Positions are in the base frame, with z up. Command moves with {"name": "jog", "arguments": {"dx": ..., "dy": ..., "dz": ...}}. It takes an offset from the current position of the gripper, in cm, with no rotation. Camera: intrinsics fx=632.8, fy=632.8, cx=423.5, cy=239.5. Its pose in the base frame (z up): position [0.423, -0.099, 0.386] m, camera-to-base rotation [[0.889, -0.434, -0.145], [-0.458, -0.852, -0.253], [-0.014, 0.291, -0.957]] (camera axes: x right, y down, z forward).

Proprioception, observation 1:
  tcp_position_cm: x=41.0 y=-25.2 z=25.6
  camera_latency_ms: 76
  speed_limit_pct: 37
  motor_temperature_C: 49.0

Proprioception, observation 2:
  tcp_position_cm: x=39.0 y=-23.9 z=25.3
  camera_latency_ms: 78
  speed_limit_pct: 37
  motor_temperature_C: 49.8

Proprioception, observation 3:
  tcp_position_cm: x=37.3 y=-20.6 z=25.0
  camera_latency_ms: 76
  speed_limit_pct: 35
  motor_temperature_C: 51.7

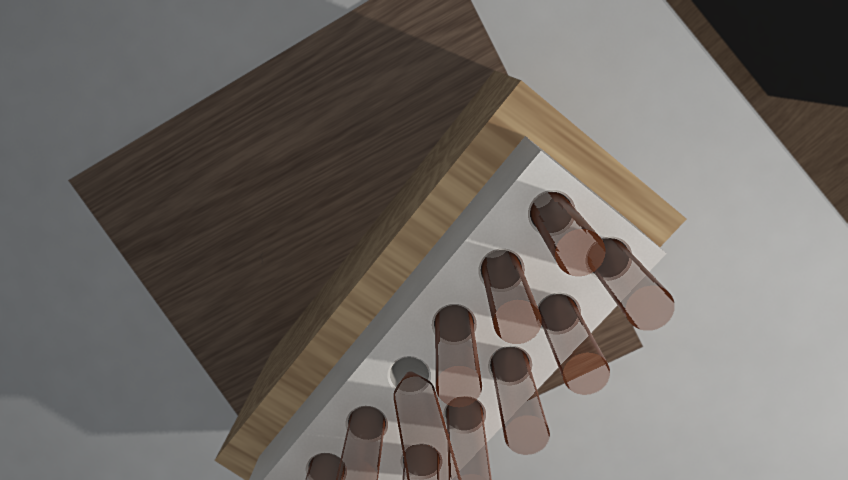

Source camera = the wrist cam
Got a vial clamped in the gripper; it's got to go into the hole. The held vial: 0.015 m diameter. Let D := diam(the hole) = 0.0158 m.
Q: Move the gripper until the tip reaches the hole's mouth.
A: {"name": "jog", "arguments": {"dx": -0.6, "dy": -0.9, "dz": -1.8}}

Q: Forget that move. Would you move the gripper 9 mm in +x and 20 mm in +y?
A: {"name": "jog", "arguments": {"dx": 0.9, "dy": 2.0, "dz": 0.0}}
